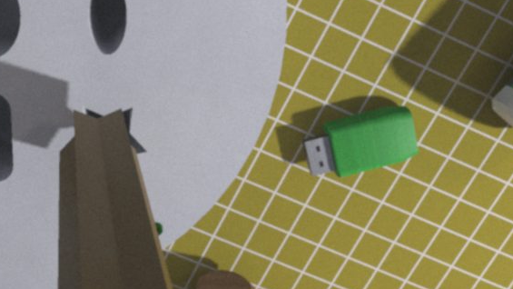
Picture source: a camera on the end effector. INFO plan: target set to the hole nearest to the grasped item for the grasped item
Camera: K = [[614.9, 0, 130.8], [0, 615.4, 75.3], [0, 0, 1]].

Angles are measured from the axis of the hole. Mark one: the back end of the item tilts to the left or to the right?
right
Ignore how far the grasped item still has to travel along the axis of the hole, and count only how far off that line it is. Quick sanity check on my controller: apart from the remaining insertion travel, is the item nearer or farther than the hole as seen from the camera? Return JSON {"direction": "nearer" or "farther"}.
{"direction": "nearer"}
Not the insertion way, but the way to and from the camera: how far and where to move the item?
4 mm farther from the camera
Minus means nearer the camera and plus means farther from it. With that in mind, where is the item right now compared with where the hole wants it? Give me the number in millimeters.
-4 mm
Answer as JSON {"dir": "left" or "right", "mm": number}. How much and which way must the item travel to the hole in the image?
{"dir": "right", "mm": 3}
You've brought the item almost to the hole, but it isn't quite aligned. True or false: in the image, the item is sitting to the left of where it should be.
True
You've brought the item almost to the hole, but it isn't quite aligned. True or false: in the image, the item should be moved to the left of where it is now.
False
